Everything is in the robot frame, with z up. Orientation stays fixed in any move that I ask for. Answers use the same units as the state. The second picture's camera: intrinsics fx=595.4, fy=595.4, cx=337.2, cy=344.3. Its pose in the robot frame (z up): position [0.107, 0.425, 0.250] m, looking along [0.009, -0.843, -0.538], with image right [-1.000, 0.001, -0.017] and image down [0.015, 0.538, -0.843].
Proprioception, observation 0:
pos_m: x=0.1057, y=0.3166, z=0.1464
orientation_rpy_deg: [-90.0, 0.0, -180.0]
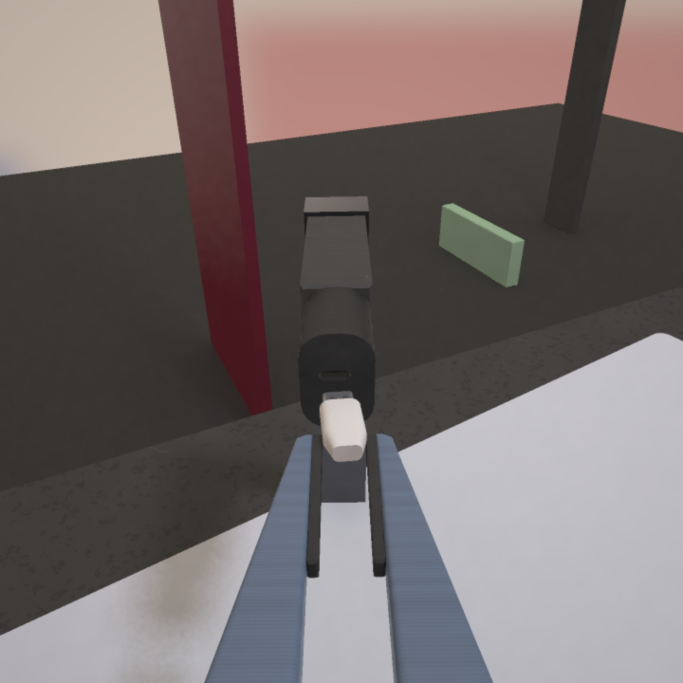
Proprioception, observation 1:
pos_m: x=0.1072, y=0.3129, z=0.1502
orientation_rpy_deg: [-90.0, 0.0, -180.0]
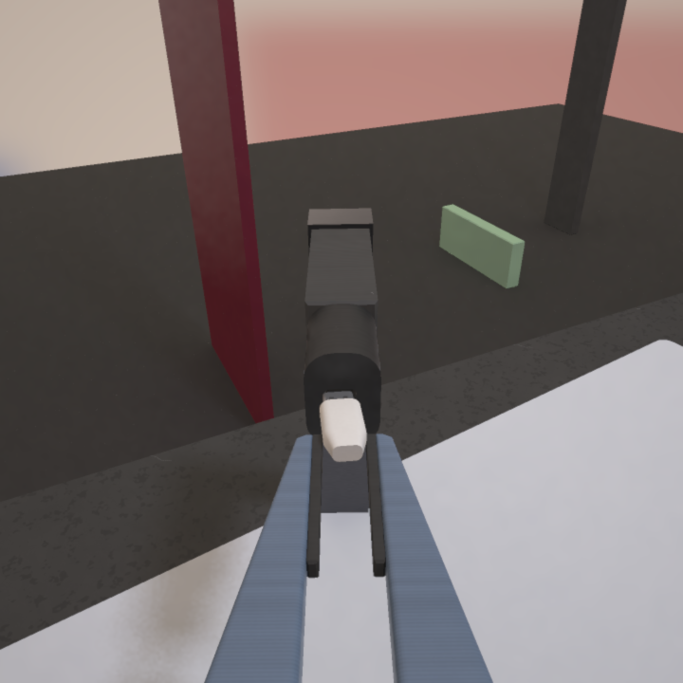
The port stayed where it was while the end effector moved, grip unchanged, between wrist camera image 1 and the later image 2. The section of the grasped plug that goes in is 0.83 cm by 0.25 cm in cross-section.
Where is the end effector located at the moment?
x=0.1072, y=0.3129, z=0.1502
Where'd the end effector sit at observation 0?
x=0.1057, y=0.3166, z=0.1464
